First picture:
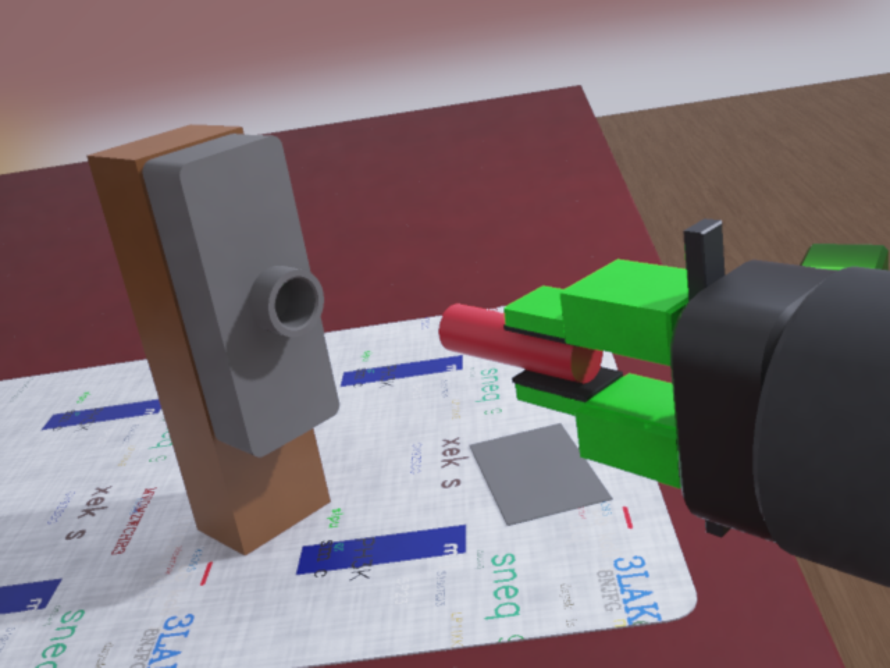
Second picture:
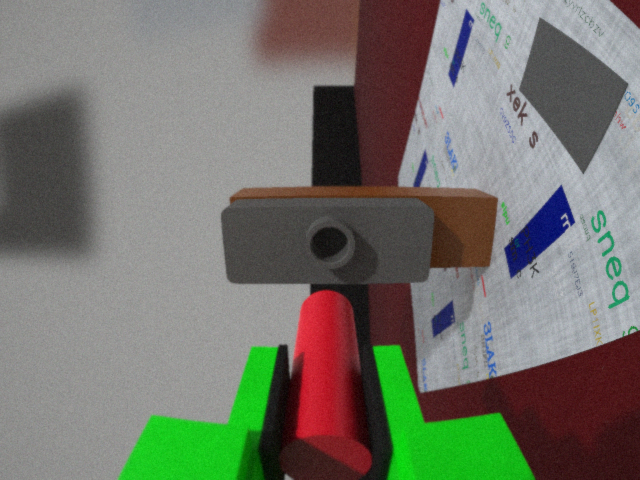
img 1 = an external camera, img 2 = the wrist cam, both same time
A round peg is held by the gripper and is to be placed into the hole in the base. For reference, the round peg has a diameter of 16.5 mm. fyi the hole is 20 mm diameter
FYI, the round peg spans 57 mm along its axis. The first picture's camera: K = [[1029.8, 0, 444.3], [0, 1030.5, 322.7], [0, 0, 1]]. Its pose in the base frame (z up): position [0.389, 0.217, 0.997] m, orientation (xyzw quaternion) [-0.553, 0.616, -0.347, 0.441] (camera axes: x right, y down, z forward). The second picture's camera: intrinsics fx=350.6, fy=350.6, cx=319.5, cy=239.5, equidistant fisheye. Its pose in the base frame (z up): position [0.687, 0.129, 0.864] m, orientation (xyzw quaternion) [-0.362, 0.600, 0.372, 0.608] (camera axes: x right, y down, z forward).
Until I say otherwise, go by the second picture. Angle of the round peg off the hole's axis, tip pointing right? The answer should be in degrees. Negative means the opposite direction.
0.3
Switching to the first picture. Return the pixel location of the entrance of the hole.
(296, 303)
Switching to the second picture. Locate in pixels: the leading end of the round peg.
(326, 314)
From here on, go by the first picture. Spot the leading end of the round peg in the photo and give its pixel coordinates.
(455, 327)
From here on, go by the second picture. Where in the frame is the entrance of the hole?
(330, 245)
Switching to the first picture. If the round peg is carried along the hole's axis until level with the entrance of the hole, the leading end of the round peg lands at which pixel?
(305, 294)
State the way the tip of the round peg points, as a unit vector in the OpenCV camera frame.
[-0.71, -0.15, 0.69]
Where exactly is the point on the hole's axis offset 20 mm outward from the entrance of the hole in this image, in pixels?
(328, 310)
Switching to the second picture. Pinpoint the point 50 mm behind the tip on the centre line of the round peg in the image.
(325, 437)
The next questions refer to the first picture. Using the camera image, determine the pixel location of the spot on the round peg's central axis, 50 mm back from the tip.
(570, 352)
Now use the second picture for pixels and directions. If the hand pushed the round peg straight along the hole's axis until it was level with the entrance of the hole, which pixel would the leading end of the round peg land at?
(326, 237)
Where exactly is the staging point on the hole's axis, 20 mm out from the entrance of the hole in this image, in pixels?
(330, 258)
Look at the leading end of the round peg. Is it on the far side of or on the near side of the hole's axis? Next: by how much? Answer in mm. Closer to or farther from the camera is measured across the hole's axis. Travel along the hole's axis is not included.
near side, 4.9 mm
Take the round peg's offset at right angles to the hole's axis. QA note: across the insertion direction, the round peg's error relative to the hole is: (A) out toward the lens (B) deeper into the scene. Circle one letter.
A
